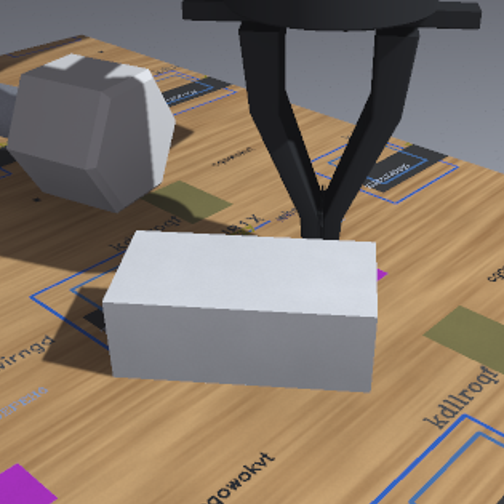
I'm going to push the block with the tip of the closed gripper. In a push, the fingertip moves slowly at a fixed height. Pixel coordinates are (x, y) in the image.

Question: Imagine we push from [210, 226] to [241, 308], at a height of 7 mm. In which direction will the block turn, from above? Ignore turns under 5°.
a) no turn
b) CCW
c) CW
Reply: a
